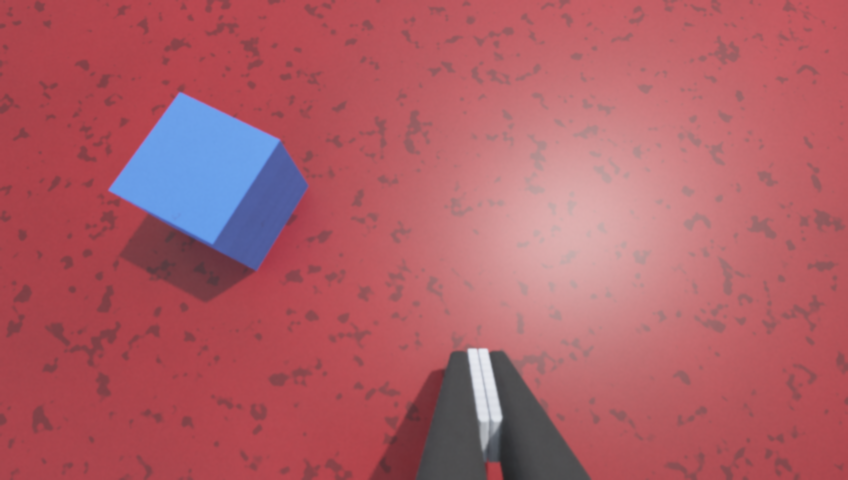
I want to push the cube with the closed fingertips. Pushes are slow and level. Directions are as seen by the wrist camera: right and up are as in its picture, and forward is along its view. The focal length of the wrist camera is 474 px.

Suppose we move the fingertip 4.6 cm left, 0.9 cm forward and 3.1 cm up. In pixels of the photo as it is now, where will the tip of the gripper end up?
(260, 216)

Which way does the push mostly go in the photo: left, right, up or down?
left

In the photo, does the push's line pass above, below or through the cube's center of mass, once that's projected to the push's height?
Through it

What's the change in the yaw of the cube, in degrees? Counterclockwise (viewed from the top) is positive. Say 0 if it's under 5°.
0
